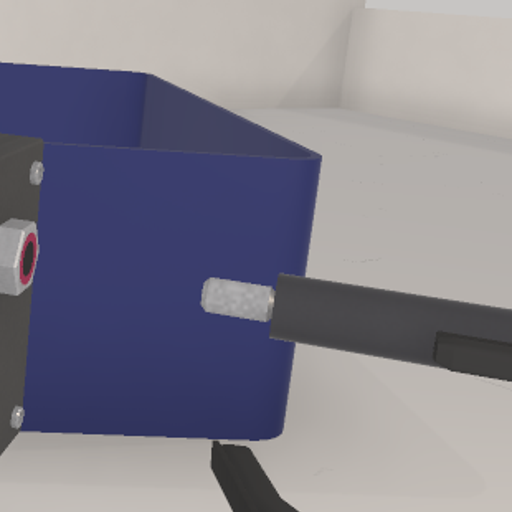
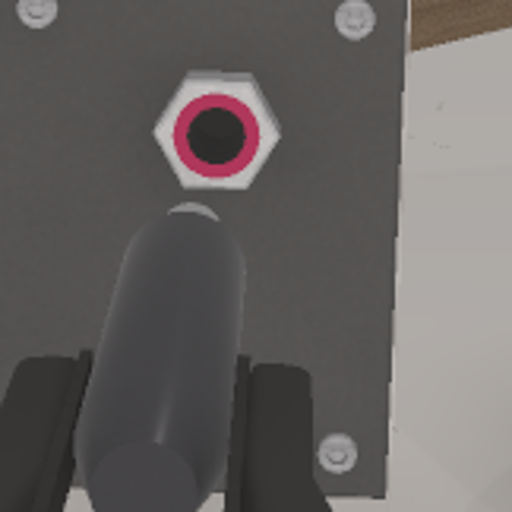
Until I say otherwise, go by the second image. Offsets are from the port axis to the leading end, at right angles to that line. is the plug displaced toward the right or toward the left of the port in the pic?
toward the left
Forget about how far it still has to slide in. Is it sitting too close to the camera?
No
